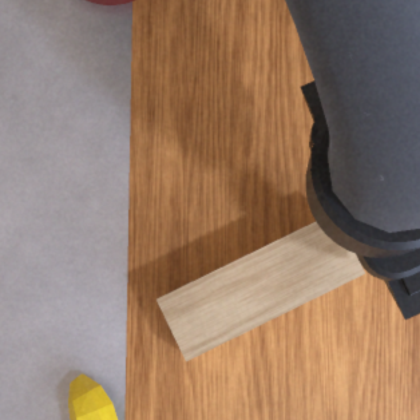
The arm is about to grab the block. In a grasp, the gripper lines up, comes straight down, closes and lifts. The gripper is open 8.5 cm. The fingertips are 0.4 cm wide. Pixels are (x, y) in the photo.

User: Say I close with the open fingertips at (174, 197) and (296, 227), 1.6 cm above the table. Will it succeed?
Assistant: No
